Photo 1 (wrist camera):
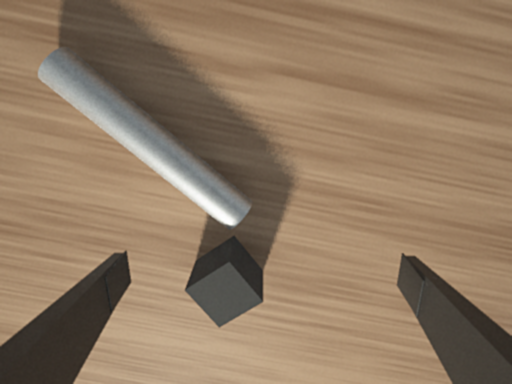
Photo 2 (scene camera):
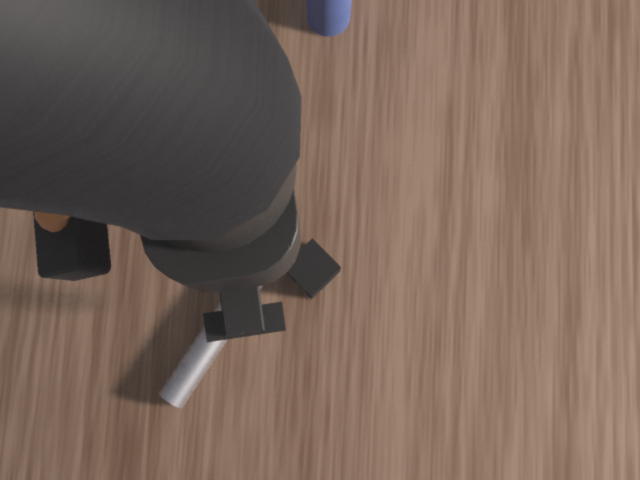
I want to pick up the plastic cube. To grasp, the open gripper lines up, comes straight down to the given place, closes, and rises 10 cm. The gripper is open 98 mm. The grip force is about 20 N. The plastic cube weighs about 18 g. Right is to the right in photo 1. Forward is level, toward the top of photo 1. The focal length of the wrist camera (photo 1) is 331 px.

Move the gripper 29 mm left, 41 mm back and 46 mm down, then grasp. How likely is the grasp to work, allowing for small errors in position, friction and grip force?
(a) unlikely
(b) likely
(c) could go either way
b

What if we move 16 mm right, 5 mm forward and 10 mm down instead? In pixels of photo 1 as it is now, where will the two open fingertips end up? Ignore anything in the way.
(178, 242) and (433, 244)
